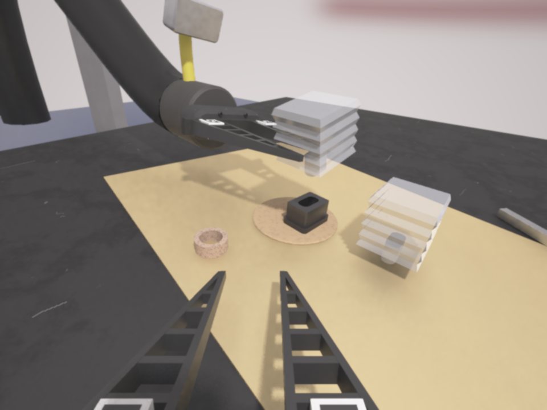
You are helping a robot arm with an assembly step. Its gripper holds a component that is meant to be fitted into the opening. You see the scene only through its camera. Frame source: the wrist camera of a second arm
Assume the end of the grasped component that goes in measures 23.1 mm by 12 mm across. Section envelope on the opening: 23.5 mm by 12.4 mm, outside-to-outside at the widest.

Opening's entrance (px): (308, 201)
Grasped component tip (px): (315, 170)
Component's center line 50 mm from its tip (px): (315, 116)
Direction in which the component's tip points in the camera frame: [0.09, 0.78, 0.62]
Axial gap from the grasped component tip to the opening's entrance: 30.6 mm
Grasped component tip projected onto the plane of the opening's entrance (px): (311, 200)
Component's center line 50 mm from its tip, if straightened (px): (324, 113)
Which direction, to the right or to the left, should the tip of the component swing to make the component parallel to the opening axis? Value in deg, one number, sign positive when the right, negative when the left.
-7
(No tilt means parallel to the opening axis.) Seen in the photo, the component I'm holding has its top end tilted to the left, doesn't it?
Yes
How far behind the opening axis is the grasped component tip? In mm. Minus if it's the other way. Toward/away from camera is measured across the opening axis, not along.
3.4
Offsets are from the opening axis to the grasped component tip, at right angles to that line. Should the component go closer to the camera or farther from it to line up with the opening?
Closer
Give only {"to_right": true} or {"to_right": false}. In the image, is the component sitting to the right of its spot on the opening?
{"to_right": true}
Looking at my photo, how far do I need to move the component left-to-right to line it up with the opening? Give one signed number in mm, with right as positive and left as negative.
-2.2 mm
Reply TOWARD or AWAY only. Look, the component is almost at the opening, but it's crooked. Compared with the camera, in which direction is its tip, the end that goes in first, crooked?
AWAY
